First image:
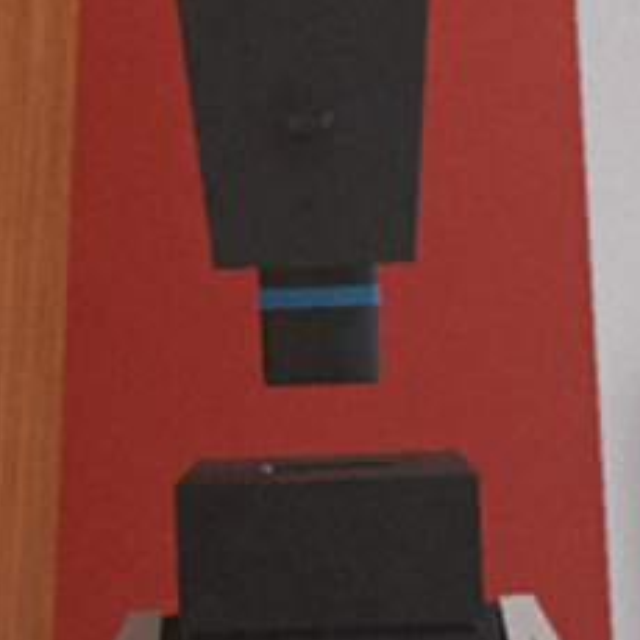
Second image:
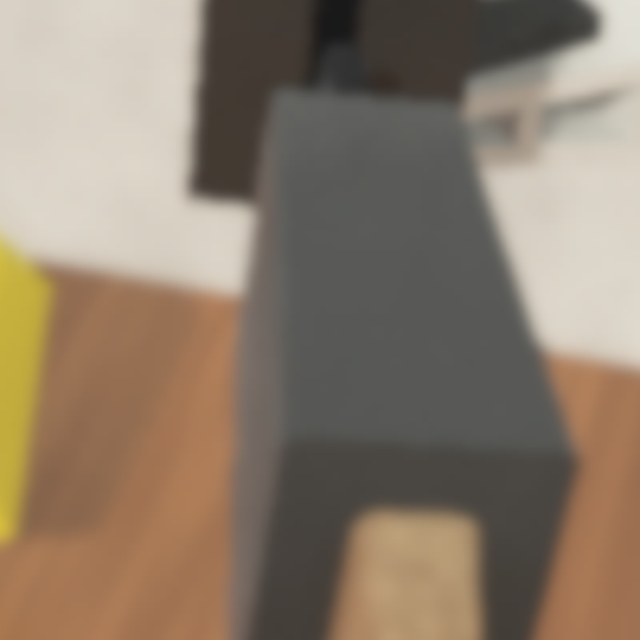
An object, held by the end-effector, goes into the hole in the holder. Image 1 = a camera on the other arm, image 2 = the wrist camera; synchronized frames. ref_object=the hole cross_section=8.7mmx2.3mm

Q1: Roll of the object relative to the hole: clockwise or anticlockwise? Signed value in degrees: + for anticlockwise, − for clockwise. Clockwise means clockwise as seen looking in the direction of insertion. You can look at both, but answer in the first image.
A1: -2.9
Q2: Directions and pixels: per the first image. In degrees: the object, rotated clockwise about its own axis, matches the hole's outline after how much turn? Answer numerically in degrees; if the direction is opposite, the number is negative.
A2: -2.9
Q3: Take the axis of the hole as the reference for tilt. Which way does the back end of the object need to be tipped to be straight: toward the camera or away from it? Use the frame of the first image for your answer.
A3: The back end needs to be tipped away from the camera.
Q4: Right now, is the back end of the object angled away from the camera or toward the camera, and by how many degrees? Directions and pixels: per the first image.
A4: Toward the camera, 6.2 degrees
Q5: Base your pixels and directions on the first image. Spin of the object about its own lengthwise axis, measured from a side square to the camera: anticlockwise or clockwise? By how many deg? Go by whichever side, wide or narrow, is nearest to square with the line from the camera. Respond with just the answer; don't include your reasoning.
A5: Clockwise, 3.0°
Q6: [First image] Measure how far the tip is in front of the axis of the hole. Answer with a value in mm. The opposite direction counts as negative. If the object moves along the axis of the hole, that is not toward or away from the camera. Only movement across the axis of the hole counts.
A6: 0
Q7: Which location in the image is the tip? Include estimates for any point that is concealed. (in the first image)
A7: [322, 383]
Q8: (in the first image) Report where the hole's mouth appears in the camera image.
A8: [326, 466]
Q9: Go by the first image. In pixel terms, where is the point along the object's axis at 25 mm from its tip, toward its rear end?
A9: [307, 25]
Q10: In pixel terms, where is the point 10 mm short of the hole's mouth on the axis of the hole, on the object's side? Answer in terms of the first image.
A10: [320, 325]
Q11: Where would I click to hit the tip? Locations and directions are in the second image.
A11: [332, 116]
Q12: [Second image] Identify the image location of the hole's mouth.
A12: [334, 49]
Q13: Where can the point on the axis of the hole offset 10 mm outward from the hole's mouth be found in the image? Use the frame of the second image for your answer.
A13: [327, 163]
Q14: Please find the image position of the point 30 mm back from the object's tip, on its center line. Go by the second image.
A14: [386, 549]
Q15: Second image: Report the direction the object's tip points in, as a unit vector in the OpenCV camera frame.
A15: [-0.12, -0.58, 0.80]
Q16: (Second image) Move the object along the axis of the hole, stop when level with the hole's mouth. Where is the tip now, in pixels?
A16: [336, 50]
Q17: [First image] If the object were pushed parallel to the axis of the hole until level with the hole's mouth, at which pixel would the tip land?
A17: [325, 466]
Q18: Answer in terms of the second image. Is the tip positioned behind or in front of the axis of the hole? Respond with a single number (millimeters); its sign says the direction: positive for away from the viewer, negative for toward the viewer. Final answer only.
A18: 0
